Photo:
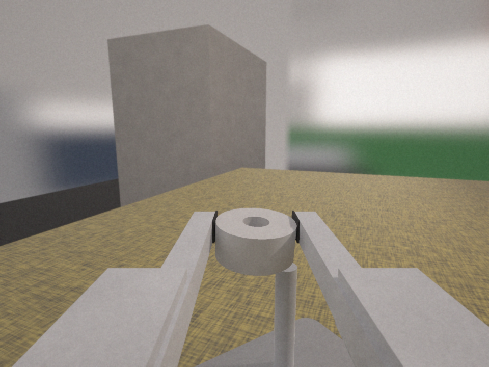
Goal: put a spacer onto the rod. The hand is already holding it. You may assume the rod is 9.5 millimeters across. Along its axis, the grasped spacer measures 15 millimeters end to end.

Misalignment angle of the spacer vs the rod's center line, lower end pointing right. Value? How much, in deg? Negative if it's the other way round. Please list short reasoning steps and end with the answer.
Lower end at (254, 254)
10 mm back along its center line: (255, 232)
If it were straight, that would be at (254, 231)
The difference has a component of 1.2 px right
At about 2.42 px/mm, that's 1.2 / 2.42 = 0.5 mm
Its top leans asin(0.5 / 10) = 3° that way, so its lower end points left
=> -3

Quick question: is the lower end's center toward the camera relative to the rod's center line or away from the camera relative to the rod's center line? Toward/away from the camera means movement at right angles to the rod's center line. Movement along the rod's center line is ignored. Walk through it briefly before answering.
Lower end at (254, 254), rod at (286, 266)
Gap along the axis ≈ 7.5 mm
Pushed straight on, it lands at (254, 270)
Its miss has a component of 5.8 px toward the camera
Scale that way ≈ 1.1 px/mm
Offset = 5.8 / 1.1 = 5.3 mm
=> Toward

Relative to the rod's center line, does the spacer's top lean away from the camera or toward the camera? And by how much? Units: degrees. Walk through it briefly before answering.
If it were straight, the spacer would be seen about 65° from end-on
It's seen about 62° from end-on
Its top leans 65 - 62 = 3° toward the camera, so its lower end points away from the camera
=> 3° toward

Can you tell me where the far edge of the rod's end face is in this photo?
(285, 261)

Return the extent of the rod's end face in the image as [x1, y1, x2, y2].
[275, 261, 297, 271]

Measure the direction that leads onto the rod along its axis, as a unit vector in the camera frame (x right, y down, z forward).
[0.00, 0.98, 0.18]

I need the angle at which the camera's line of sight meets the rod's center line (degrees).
64

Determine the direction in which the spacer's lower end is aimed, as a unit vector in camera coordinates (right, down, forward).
[-0.05, 0.97, 0.25]

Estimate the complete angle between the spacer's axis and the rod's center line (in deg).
5
